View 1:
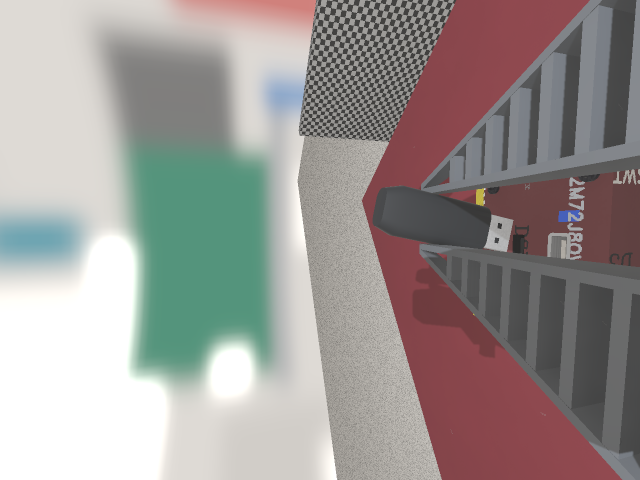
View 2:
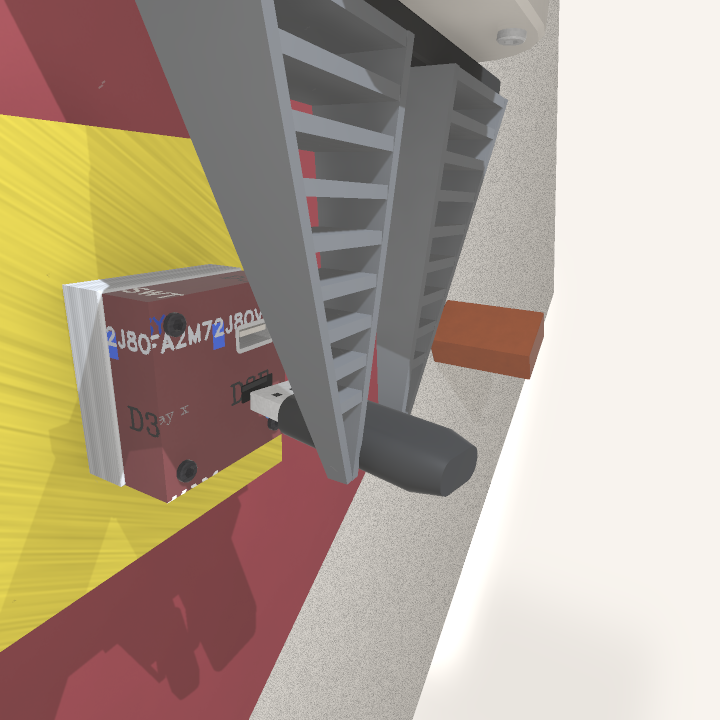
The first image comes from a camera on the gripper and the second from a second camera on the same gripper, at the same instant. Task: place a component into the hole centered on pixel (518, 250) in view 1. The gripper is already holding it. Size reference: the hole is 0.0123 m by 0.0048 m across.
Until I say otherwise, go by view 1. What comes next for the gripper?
Tilt the component's rear end 11 degrees toward the bottom of the picture, pivoting on its leading end. Shift the component 6 mm toward the bottom of the picture and 3 mm away from the viewer. Then push it straight in.

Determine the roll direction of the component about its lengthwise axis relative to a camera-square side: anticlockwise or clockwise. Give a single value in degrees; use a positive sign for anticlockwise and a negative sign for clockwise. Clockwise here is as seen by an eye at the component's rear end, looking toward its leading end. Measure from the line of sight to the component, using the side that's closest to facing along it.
8
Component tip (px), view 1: (505, 235)
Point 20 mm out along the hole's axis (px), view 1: (475, 251)
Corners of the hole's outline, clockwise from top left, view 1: (512, 234), (524, 234), (523, 266), (511, 265)
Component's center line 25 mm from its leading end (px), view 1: (448, 222)
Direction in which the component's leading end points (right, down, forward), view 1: [0.95, 0.18, 0.24]
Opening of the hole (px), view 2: (257, 387)
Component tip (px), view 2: (269, 394)
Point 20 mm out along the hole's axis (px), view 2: (322, 404)
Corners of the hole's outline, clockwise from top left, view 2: (240, 386), (272, 372), (272, 389), (241, 404)
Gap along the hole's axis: 9 mm
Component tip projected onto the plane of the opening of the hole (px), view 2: (241, 387)
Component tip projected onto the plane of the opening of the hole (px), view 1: (524, 235)
